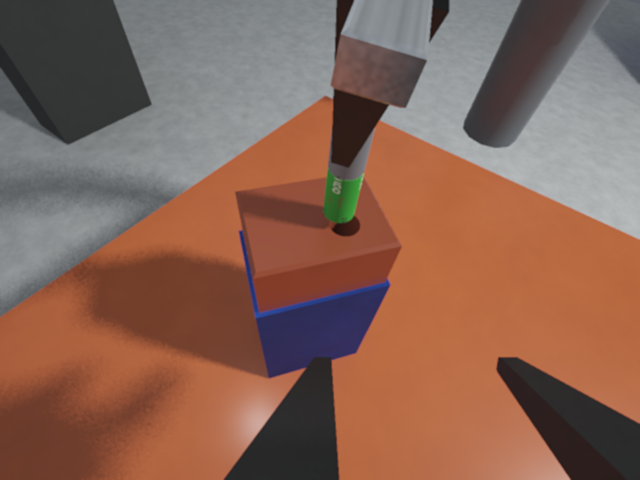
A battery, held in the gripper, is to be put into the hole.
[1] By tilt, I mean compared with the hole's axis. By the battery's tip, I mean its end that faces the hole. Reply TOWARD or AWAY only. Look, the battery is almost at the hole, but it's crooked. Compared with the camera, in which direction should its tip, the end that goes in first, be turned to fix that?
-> TOWARD
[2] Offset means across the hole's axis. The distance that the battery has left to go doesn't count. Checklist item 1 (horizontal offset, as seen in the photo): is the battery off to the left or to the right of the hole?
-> Left
